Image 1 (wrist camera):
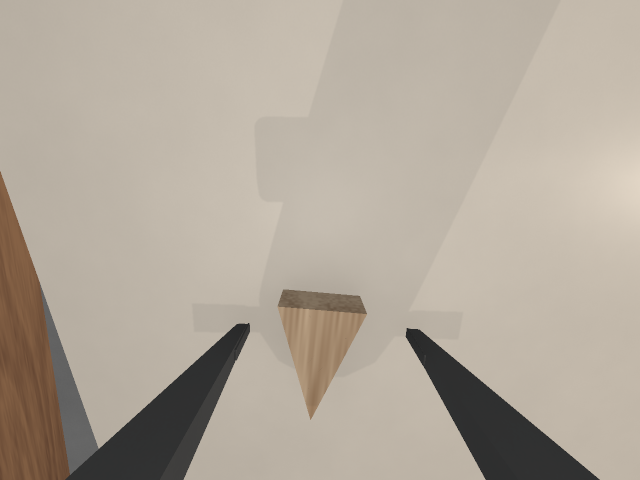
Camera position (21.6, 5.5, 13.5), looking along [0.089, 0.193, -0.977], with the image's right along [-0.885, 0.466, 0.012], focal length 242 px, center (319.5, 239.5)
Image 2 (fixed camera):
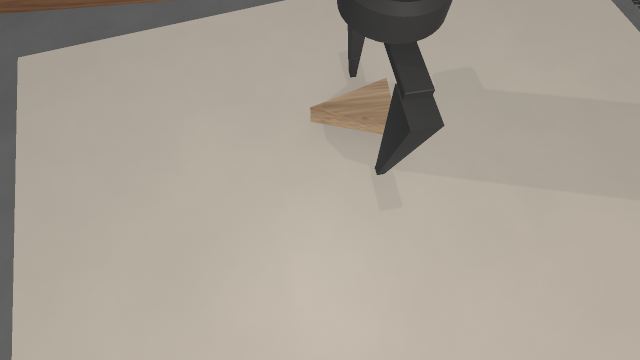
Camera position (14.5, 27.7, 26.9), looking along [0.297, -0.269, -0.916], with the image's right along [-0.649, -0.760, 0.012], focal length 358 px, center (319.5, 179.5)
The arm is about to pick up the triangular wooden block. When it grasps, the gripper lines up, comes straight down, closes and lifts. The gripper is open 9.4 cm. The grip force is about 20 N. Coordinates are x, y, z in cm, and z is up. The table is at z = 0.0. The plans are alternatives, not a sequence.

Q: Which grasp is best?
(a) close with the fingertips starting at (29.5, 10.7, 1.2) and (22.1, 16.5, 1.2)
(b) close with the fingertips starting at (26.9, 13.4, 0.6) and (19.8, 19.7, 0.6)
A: (a)

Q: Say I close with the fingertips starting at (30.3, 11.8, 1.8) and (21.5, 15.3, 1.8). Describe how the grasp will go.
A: It's held firmly, and lifts cleanly.
